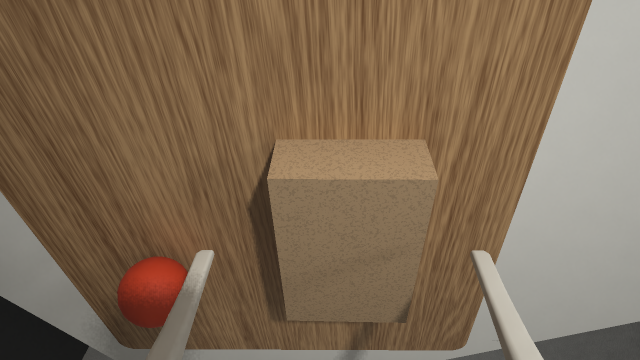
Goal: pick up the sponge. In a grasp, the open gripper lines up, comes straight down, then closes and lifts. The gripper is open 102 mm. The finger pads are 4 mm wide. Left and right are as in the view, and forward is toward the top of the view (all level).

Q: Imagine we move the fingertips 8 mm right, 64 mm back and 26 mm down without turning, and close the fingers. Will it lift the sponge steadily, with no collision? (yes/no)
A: yes
